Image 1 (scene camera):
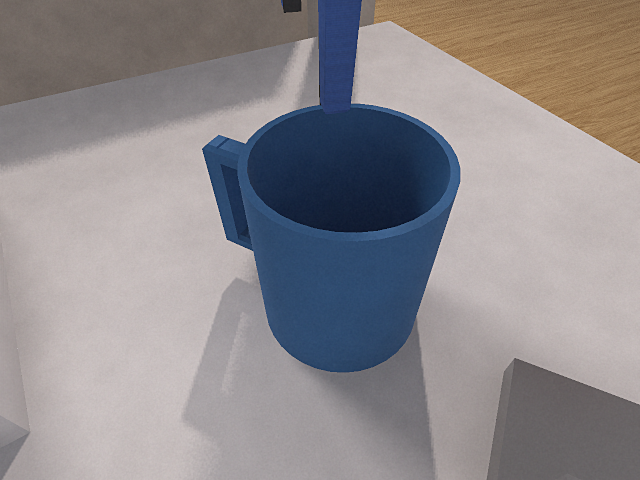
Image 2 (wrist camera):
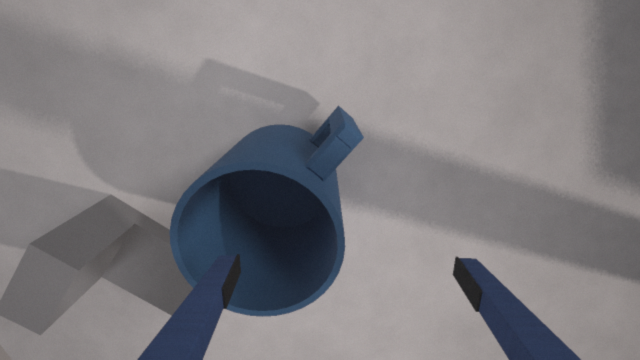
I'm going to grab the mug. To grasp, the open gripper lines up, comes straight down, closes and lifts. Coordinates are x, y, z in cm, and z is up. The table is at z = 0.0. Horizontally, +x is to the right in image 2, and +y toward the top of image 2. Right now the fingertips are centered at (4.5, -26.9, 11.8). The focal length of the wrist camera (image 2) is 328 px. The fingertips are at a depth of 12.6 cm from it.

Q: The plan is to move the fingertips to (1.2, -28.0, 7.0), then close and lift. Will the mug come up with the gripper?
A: No
